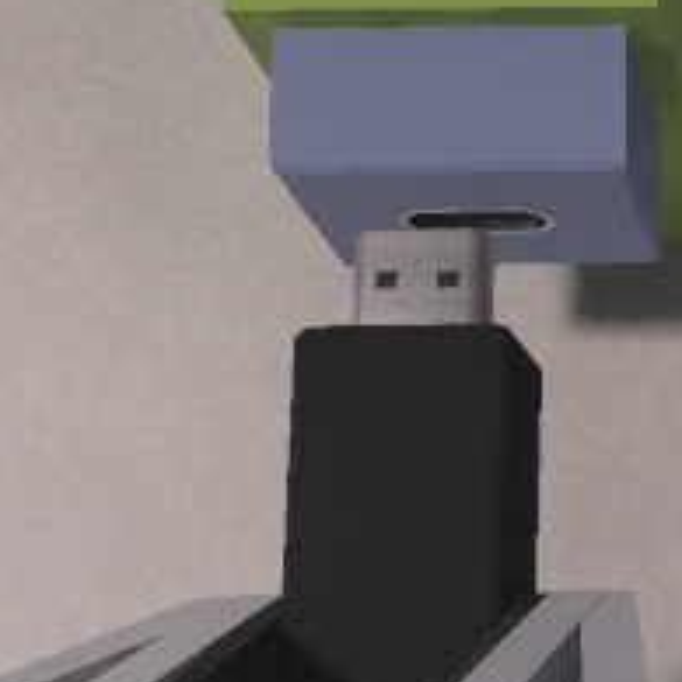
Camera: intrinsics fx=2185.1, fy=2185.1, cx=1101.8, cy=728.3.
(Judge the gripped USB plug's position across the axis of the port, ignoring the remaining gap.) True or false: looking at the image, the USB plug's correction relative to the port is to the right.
True

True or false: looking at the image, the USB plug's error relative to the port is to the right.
False

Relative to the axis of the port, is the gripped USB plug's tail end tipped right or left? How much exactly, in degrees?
1.4° left

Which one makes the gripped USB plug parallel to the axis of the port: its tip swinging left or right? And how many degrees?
1.4° left

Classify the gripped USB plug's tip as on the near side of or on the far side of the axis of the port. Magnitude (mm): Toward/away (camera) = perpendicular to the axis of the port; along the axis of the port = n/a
10.9 mm to the near side

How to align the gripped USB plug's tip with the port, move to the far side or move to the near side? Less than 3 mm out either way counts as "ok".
far side

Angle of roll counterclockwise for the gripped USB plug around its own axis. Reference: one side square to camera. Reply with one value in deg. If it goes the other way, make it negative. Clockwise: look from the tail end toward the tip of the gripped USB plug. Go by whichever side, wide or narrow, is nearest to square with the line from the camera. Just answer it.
+18.0

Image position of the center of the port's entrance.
[477, 221]

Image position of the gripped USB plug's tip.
[425, 234]

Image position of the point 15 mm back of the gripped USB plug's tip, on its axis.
[416, 475]

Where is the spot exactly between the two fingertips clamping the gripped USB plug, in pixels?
[424, 656]

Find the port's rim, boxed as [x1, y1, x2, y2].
[407, 210, 546, 231]

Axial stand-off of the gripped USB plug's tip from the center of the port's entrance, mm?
5.6 mm

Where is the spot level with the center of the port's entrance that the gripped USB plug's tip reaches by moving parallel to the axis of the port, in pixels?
[426, 147]
